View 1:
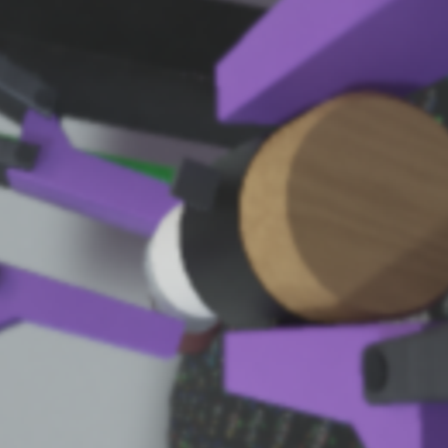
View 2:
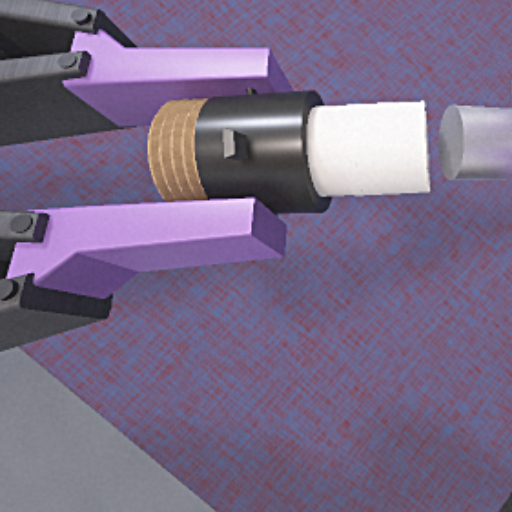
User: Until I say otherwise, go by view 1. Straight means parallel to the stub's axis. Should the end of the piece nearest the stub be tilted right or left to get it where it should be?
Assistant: right
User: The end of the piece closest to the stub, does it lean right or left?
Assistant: It leans left.
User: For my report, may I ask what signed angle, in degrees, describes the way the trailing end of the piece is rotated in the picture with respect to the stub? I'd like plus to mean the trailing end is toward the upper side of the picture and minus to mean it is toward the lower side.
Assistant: -4°
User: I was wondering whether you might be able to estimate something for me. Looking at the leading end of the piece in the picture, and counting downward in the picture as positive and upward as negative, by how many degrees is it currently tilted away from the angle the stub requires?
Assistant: -4°
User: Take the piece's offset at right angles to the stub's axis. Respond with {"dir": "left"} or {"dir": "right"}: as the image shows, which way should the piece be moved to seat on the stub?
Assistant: {"dir": "left"}
